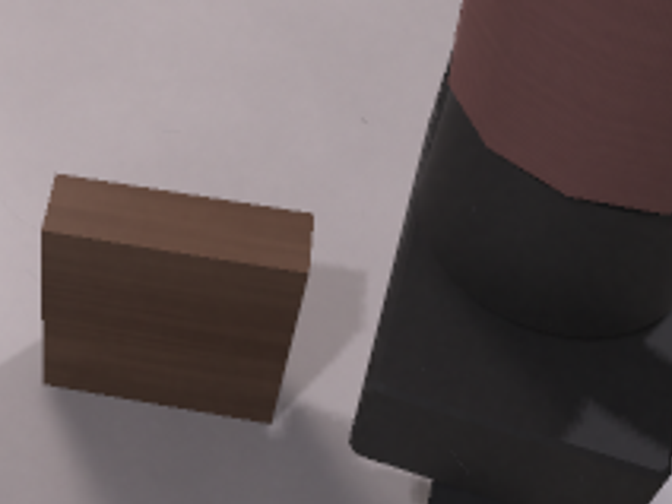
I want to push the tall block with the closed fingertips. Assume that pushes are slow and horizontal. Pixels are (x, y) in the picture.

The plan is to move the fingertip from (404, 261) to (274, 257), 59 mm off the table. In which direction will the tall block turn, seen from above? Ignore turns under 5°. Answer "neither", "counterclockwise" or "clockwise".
neither
